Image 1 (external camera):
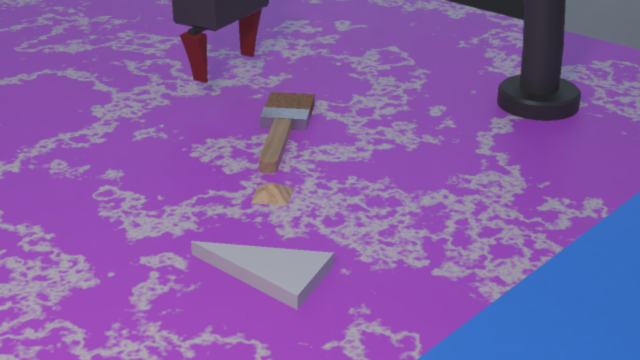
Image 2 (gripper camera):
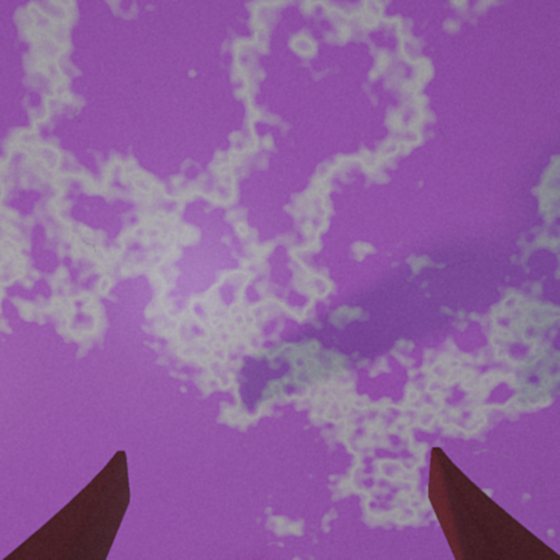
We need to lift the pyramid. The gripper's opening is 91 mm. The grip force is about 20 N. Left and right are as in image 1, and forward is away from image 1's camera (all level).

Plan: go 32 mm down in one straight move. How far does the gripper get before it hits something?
About 26 mm
